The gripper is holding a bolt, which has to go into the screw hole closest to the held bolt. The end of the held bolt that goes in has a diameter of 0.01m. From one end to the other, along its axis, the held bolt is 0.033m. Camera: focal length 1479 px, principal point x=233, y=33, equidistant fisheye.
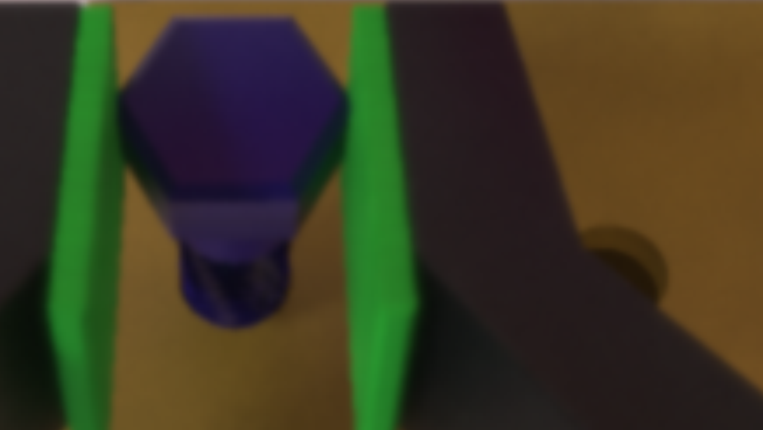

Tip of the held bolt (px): x=235, y=282
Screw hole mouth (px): x=235, y=277
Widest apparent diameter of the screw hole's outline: 115 px
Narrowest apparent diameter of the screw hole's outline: 97 px
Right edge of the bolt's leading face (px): x=287, y=281
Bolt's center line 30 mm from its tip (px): x=232, y=121
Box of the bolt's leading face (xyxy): [183, 235, 287, 330]
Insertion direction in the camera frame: [0.00, 0.65, 0.76]
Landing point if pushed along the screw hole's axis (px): x=235, y=301
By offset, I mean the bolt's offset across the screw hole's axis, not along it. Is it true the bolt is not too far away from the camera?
Yes
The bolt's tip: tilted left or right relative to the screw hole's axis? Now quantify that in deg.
0°
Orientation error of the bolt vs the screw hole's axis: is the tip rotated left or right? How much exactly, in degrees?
0°
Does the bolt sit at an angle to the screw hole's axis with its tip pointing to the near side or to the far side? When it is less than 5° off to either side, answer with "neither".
Far side
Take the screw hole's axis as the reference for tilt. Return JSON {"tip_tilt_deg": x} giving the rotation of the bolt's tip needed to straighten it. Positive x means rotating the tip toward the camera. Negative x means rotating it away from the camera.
{"tip_tilt_deg": 8}
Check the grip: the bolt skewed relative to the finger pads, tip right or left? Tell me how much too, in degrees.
0°
